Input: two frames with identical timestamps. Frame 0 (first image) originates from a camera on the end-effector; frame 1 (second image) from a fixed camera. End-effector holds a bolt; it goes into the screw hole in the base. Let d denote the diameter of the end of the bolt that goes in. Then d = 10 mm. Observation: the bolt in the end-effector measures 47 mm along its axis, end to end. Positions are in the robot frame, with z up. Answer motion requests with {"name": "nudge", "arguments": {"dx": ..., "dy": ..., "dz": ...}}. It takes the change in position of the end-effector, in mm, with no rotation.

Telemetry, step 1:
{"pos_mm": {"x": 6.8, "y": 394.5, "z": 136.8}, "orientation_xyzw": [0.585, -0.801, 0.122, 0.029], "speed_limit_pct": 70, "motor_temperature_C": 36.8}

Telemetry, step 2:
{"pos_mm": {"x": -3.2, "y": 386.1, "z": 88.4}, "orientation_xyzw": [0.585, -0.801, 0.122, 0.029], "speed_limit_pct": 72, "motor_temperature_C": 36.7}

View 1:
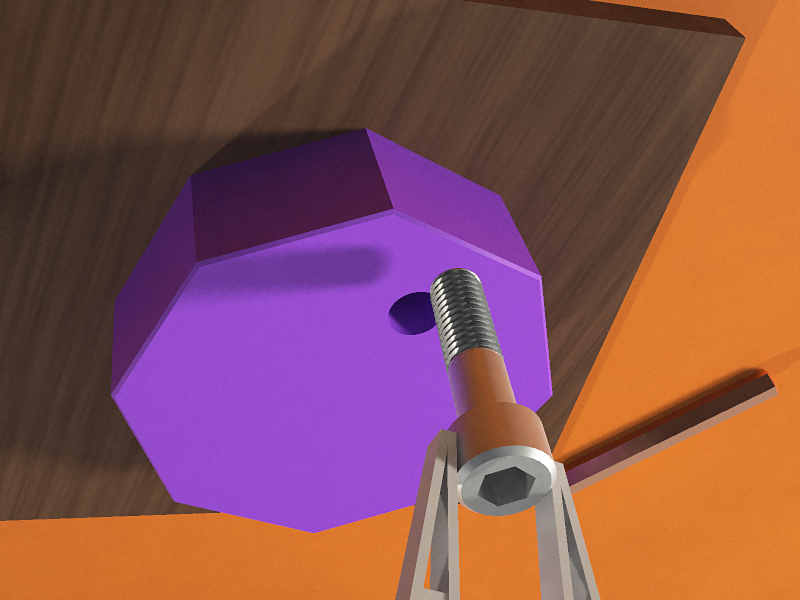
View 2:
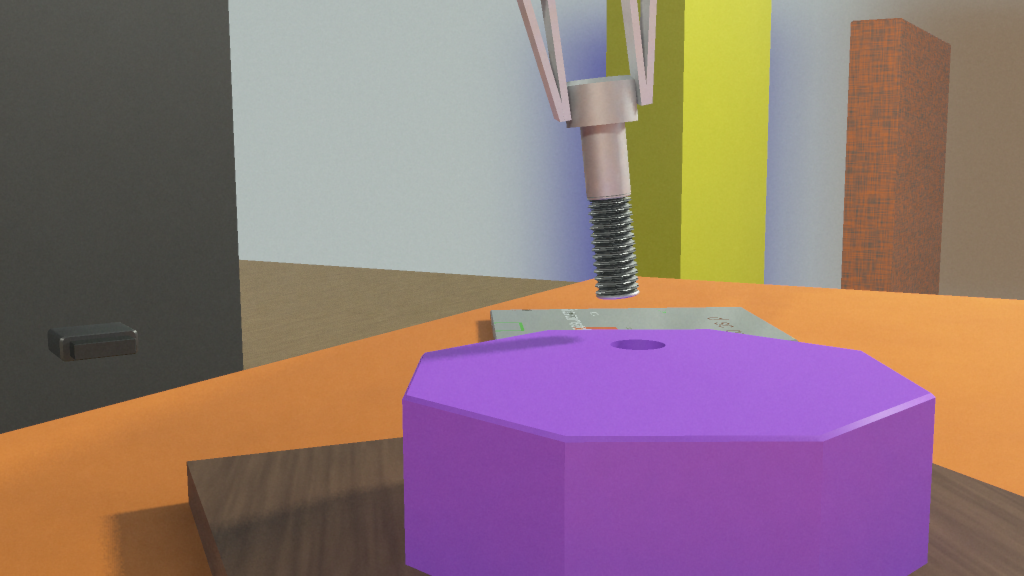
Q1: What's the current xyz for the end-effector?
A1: {"x": -3.2, "y": 386.1, "z": 88.4}
